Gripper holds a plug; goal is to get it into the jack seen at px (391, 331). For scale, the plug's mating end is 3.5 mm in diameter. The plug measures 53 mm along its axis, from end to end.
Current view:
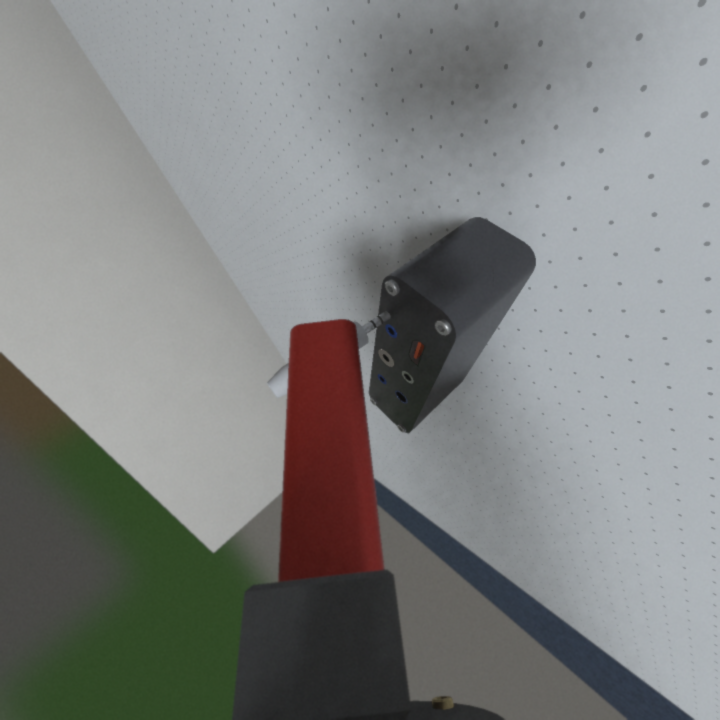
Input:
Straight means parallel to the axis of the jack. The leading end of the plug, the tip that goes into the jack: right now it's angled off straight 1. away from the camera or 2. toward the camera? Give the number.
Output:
2
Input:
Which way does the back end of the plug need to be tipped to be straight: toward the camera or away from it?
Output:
The back end needs to be tipped toward the camera.
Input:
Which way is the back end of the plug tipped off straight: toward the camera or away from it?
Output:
The back end is tipped away from the camera.
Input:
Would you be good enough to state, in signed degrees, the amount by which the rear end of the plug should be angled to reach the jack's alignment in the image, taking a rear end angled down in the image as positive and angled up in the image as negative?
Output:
+4°
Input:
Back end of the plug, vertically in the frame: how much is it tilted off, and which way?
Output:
4°, up
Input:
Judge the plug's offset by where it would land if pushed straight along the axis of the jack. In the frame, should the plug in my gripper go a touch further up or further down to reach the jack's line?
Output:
down
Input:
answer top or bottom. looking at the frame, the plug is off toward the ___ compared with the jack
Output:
top
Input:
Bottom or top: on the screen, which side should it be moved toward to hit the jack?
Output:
bottom
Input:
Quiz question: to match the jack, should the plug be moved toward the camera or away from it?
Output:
Away from it
